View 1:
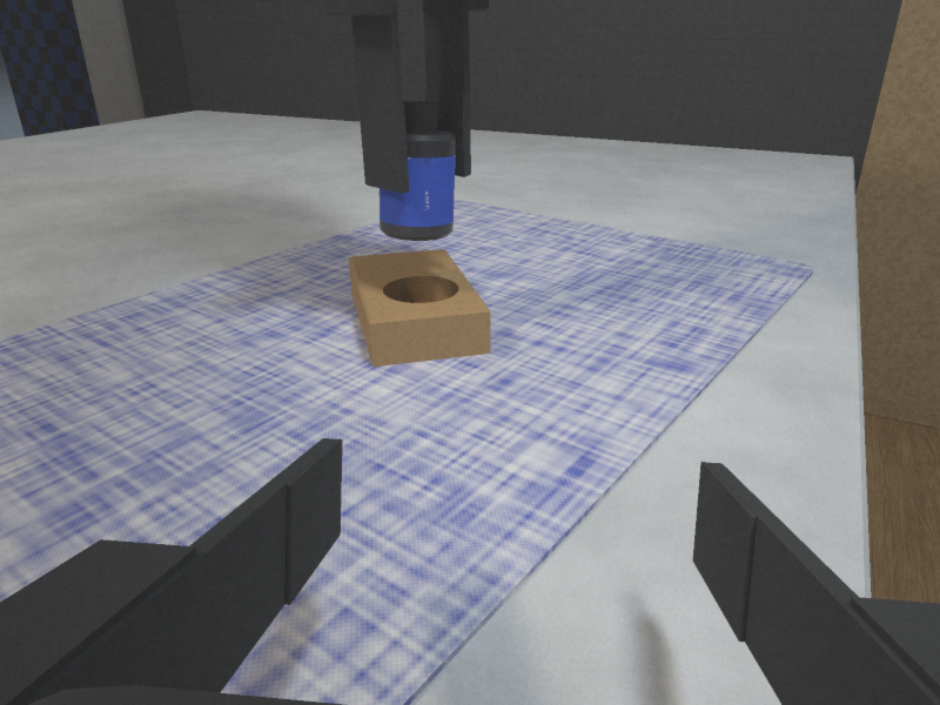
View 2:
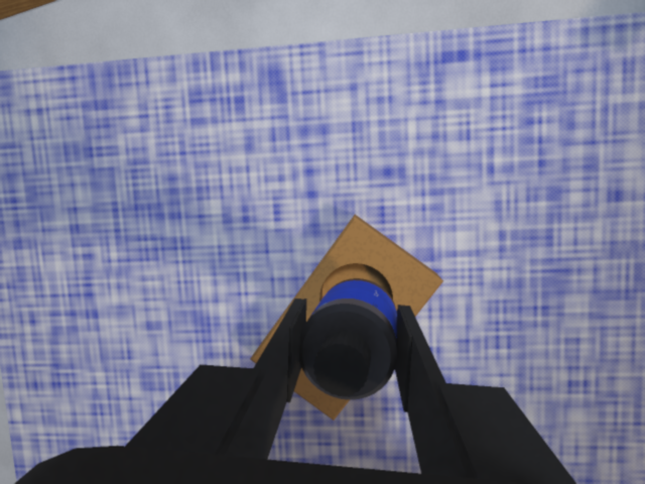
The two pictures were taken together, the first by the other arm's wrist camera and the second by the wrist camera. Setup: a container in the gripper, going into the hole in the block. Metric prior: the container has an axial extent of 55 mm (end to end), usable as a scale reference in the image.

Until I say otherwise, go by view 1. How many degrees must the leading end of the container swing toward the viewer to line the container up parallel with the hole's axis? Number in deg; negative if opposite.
-3
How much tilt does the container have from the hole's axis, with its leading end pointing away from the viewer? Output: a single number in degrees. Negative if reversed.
-3
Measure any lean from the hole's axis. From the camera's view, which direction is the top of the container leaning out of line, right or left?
Right
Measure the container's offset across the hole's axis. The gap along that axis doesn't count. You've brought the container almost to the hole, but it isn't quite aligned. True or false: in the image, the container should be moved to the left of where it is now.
False
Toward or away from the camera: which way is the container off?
Toward the camera
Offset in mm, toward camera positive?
1 mm
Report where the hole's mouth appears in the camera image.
(420,288)
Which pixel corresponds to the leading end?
(416,233)
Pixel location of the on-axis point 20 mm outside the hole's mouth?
(419,247)
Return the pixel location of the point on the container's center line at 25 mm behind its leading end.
(417,176)
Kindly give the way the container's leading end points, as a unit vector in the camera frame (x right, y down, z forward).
[-0.04, 0.92, 0.38]
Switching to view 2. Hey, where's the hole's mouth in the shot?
(356,299)
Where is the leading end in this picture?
(358,315)
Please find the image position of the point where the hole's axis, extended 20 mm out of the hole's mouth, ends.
(354,310)
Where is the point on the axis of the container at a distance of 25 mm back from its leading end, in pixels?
(351,335)
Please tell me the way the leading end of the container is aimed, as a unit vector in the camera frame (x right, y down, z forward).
[0.17, -0.12, 0.98]
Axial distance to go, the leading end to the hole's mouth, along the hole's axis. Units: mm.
27 mm
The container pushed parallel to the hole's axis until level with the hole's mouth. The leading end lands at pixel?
(359,299)
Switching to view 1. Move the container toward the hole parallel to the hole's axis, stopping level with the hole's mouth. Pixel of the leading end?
(418,289)
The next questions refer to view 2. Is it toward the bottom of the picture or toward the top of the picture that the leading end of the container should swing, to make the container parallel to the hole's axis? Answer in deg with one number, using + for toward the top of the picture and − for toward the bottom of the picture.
0
